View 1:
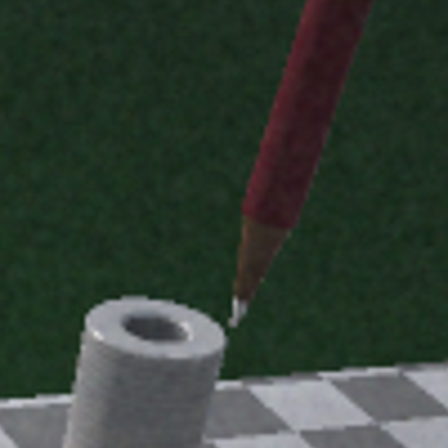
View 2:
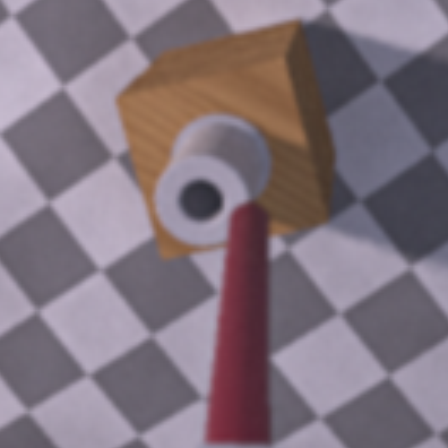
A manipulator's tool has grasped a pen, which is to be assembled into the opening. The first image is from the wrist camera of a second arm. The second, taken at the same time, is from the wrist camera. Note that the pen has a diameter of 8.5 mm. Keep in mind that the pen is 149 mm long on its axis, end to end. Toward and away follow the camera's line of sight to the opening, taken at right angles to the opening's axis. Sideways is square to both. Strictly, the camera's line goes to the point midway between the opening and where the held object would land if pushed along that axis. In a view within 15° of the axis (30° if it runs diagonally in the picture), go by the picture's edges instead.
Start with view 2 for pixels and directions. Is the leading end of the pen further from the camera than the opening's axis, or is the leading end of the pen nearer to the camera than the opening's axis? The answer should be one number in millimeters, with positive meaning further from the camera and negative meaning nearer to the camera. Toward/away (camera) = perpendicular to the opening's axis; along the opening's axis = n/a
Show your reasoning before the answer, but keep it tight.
View 2: leading end at (250, 199), opening at (201, 202)
View 1: leading end at (233, 326), opening at (156, 327)
Let g be the gap along the axis, d the offset away from view 2's camera, and s the offset to the right in view 2
s ≈ 9.9 mm
In view 2 it looks -5.3 mm out along the axis: 0.32 g + 0.95 d - 0.05 s = -5.3
In view 1 it looks 2.1 mm out along the axis: 0.92 g - 0.35 d - 0.16 s = 2.1
Solving: g = 1.8 mm, d = -5.7 mm
So: -5.7
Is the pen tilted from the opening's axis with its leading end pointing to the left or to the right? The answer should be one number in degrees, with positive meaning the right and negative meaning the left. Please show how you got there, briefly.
Leading end at (250, 199)
50 mm back along its center line: (246, 272)
If it were straight, that would be at (224, 277)
The difference has a component of 19.1 px to the right
At about 5.49 px/mm, that's 19.1 / 5.49 = 3.5 mm
Its back end leans asin(3.5 / 50) = 4° that way, so its leading end points to the left
So: -4
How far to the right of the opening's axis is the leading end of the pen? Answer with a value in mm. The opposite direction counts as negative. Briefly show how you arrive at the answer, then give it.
Leading end at (250, 199), opening at (201, 202)
Gap along the axis ≈ 1.9 mm
Pushed straight in, it lands at (251, 197)
Its miss has a component of 43.9 px to the right
Scale that way ≈ 4.43 px/mm
Offset = 43.9 / 4.43 = 9.9 mm
So: 9.9
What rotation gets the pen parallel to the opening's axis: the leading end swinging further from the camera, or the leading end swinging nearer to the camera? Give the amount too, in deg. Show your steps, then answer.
If it were straight, the pen would be seen about 18° from end-on
It's seen about 16° from end-on
Its back end leans 18 - 16 = 2° nearer to the camera, so its leading end points further from the camera
So: 2 deg nearer
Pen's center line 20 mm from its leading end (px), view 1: (276, 196)
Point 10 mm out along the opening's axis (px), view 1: (169, 263)
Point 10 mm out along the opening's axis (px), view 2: (195, 215)
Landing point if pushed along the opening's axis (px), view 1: (230, 338)
